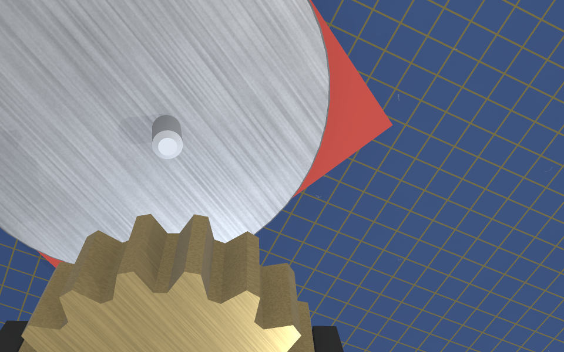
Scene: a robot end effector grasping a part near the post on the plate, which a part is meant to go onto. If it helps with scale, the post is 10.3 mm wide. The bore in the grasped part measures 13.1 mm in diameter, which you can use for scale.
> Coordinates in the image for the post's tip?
[167, 146]
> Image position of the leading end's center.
[178, 328]
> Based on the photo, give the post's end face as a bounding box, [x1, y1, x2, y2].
[158, 137, 177, 155]
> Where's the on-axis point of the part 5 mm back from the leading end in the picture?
[175, 344]
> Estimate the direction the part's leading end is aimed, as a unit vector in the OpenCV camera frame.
[-0.04, -0.43, 0.90]
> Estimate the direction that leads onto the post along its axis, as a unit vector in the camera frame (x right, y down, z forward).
[-0.19, -0.38, 0.91]
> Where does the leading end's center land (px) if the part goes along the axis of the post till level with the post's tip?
[168, 172]
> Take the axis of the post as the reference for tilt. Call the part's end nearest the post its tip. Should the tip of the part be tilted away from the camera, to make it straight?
Yes
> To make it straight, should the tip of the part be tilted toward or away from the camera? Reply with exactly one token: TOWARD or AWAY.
AWAY
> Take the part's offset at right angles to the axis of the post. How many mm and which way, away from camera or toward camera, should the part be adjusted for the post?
9 mm toward the camera.
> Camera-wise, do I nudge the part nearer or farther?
nearer
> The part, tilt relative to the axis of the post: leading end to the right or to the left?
Right
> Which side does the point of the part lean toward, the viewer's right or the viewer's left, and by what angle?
The viewer's right, 8.4°
